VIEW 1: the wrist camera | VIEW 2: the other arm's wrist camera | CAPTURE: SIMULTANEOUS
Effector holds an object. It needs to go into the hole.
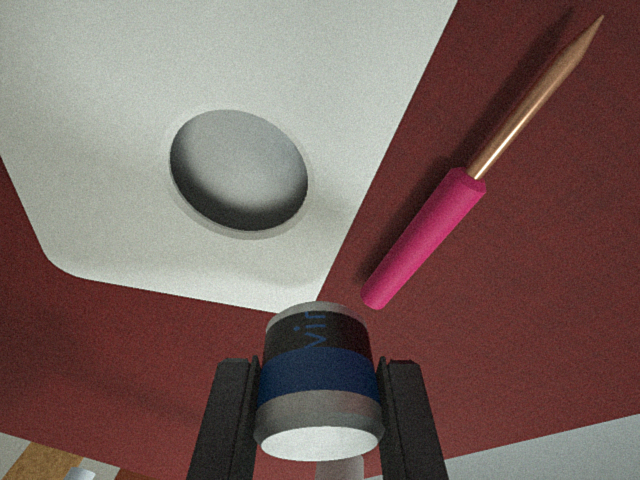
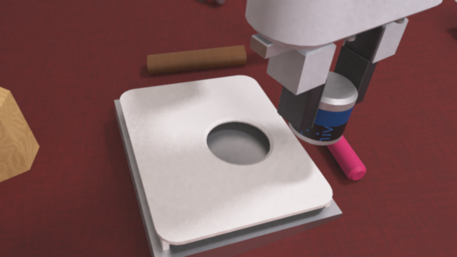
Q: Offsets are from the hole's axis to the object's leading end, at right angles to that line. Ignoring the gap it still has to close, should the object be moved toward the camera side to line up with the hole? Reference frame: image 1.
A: Yes
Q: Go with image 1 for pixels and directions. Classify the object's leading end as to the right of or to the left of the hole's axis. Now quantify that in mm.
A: Right, 29.0 mm
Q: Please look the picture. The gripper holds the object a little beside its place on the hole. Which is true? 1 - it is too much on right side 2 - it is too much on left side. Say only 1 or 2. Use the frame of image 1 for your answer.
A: 1
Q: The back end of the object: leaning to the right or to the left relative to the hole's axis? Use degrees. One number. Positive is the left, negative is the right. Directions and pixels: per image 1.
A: -2
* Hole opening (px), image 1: x=239, y=183
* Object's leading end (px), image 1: x=316, y=327
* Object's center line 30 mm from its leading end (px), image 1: x=319, y=445
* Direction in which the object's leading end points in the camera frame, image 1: [-0.03, -0.66, 0.75]
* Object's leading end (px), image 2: x=314, y=129
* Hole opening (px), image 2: x=238, y=139
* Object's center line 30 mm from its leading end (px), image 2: x=329, y=84
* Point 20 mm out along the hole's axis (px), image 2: x=242, y=114
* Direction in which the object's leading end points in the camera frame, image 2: [-0.12, 0.76, 0.63]
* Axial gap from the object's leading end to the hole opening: 24.7 mm
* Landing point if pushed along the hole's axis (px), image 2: x=304, y=160
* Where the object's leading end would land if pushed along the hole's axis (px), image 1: x=317, y=267
